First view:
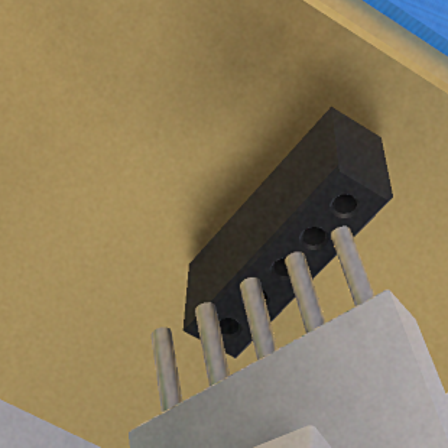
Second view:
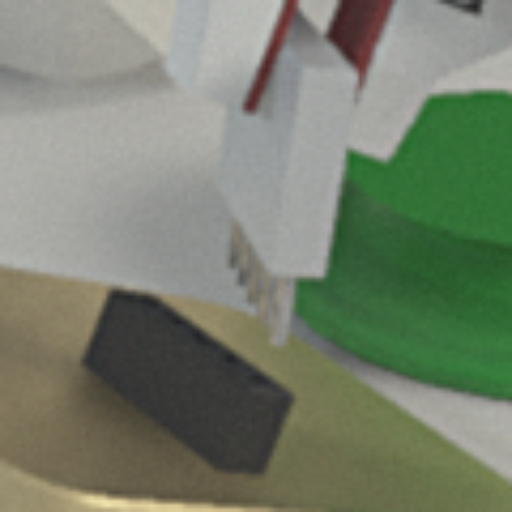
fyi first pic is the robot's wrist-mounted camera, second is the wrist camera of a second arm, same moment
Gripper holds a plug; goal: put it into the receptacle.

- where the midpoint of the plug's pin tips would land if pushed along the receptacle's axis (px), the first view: (250, 242)
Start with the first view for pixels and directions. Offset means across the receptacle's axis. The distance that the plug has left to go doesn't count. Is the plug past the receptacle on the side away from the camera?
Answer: No
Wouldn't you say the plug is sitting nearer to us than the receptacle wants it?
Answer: Yes
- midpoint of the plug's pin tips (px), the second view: (254, 302)
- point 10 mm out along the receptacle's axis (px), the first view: (287, 350)
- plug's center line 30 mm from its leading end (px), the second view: (295, 51)
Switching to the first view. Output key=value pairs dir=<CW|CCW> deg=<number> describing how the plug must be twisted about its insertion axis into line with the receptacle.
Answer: dir=CCW deg=24
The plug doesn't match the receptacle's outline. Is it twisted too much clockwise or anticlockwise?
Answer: clockwise
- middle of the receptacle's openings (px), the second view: (200, 338)
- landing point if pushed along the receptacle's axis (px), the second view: (236, 346)
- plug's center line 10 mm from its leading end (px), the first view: (274, 383)
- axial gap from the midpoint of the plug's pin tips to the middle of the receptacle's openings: 0.6 cm
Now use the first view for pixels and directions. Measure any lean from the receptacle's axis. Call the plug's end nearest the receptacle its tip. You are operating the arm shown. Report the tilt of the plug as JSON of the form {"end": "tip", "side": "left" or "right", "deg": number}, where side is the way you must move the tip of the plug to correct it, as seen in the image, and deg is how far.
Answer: {"end": "tip", "side": "right", "deg": 13}
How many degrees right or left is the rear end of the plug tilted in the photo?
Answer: 13° right.
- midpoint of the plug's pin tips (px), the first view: (250, 284)
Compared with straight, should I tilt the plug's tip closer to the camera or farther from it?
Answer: Farther from the camera.
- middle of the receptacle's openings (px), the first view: (284, 269)
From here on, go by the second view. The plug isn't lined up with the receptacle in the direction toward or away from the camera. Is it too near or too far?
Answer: Too far
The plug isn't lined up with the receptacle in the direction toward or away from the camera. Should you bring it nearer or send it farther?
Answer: Nearer
